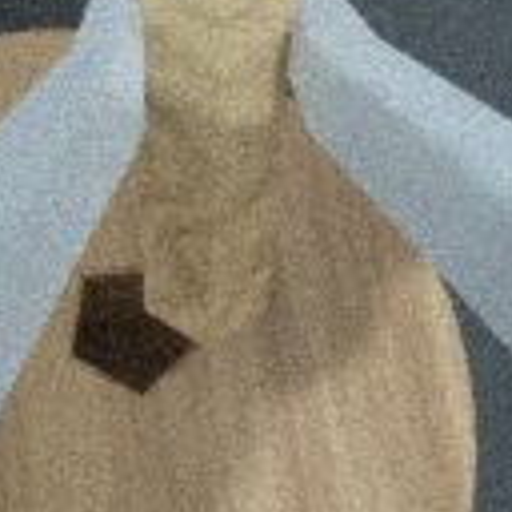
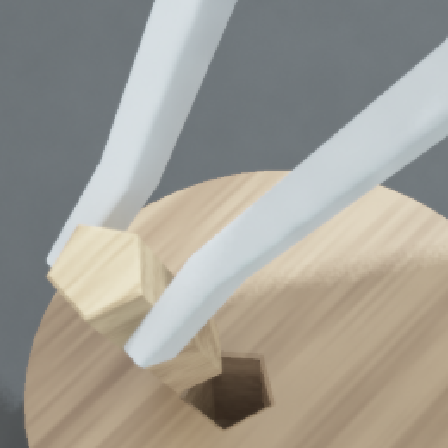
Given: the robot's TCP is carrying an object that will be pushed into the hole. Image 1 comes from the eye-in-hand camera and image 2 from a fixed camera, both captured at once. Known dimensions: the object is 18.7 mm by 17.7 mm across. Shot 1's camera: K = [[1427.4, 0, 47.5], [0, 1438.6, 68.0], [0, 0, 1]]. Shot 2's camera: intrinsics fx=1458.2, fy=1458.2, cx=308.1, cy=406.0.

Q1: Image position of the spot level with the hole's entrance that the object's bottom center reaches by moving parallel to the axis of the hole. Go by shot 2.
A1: (190, 368)
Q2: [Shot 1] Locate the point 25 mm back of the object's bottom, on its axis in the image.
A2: (207, 201)
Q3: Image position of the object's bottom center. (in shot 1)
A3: (203, 293)
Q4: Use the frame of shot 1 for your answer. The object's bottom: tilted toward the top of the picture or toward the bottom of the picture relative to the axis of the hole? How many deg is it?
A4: 17 degrees down
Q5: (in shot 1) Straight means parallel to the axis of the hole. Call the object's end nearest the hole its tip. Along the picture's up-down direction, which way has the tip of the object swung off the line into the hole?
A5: Downward
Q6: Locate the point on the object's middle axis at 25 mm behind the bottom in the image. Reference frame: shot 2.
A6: (163, 331)
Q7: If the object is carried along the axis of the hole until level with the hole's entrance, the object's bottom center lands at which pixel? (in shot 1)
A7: (195, 304)
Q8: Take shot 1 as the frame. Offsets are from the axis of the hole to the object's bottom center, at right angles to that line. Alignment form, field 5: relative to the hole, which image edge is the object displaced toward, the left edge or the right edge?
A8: Right edge
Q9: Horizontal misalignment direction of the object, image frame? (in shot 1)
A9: right
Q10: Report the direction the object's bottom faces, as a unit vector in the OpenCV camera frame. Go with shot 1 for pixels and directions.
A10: [0.06, 0.64, 0.76]
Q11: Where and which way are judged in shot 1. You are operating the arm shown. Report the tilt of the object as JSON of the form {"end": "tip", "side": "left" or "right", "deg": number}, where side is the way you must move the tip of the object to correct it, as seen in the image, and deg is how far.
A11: {"end": "tip", "side": "left", "deg": 8}
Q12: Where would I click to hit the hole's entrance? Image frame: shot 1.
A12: (132, 325)
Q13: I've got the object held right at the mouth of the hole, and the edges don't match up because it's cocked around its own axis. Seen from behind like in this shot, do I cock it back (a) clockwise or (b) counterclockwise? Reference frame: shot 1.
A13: b
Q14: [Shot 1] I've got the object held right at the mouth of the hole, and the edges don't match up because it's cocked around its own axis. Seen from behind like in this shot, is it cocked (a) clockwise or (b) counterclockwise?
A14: a
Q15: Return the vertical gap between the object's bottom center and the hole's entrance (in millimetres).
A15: 7.1
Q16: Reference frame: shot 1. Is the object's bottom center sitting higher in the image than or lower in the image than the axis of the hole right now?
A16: Higher
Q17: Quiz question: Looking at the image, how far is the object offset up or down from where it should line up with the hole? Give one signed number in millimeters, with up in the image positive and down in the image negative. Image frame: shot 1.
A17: +3.5 mm
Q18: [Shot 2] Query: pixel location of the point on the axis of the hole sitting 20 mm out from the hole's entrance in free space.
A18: (223, 346)
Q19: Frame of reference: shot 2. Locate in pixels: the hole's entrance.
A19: (228, 387)
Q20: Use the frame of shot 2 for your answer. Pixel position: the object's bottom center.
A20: (187, 353)
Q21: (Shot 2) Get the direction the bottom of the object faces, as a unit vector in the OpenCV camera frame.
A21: [0.13, 0.16, 0.98]
